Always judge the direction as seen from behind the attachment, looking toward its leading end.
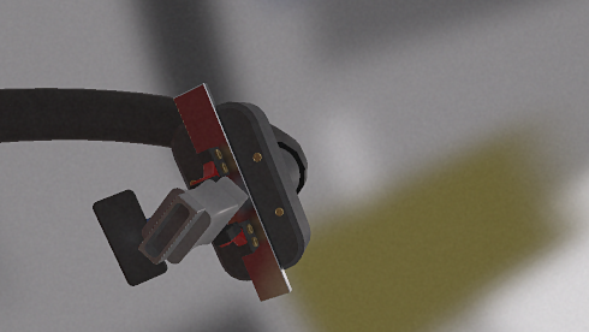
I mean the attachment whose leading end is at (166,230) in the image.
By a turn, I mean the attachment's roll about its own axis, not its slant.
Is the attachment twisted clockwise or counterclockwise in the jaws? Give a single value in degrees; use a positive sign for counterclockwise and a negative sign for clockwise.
-28
